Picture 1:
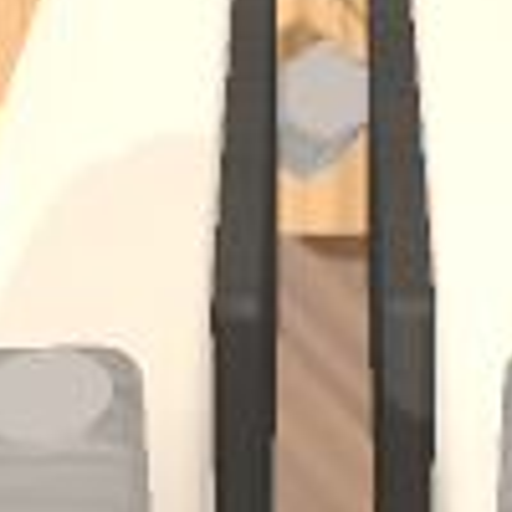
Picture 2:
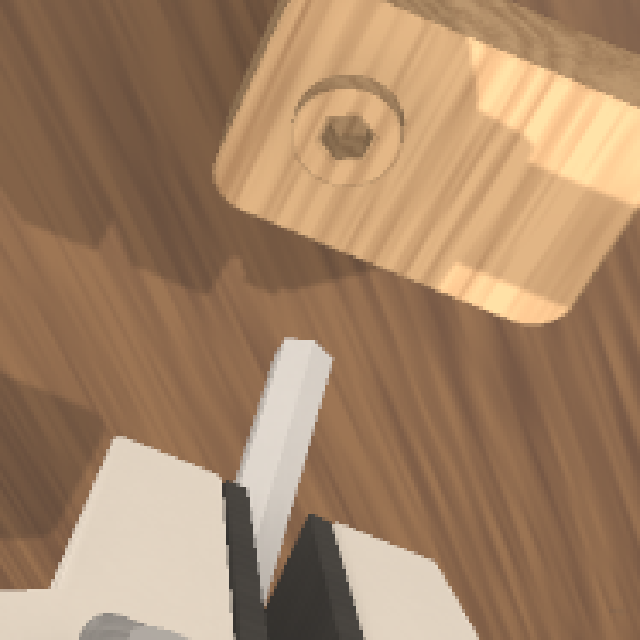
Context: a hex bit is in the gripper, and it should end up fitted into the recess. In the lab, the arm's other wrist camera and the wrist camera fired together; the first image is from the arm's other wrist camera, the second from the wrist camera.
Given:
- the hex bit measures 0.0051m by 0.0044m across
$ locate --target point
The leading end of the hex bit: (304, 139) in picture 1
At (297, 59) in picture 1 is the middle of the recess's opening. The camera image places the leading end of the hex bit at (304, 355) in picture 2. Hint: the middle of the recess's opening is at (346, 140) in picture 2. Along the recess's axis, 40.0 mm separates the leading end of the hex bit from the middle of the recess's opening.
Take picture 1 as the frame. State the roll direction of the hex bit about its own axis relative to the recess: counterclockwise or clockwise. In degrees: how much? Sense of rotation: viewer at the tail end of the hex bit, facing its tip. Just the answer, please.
0°
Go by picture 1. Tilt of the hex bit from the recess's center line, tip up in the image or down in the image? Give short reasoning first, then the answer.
Tip at (304, 139)
30 mm back along its center line: (322, 99)
If it were straight, that would be at (300, 232)
The difference has a component of 131.0 px up in the image
At about 20.76 px/mm, that's 131.0 / 20.76 = 6.3 mm
Its tail end leans asin(6.3 / 30) = 12° that way, so its tip points down in the image
Answer: Down
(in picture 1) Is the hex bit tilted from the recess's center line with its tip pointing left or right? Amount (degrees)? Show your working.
Tip at (304, 139)
30 mm back along its center line: (322, 99)
If it were straight, that would be at (300, 232)
The difference has a component of 21.0 px right
At about 19.92 px/mm, that's 21.0 / 19.92 = 1.1 mm
Its tail end leans asin(1.1 / 30) = 2° that way, so its tip points left
Answer: 2° left
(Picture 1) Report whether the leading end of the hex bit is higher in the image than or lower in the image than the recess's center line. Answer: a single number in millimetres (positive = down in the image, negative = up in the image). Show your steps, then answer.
Tip at (304, 139), recess at (297, 59)
Gap along the axis ≈ 40.0 mm
Pushed straight in, it lands at (308, 62)
Its miss has a component of 2.4 px down in the image
Scale that way ≈ 12.99 px/mm
Offset = 2.4 / 12.99 = 0.2 mm
Answer: 0.2
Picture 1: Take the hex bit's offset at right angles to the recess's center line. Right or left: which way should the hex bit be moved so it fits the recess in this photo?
left
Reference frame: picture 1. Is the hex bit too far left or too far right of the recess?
right
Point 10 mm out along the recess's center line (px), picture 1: (296, 75)
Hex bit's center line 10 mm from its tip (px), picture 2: (278, 443)
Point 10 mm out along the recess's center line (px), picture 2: (339, 186)
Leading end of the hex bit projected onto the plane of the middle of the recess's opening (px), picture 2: (339, 136)
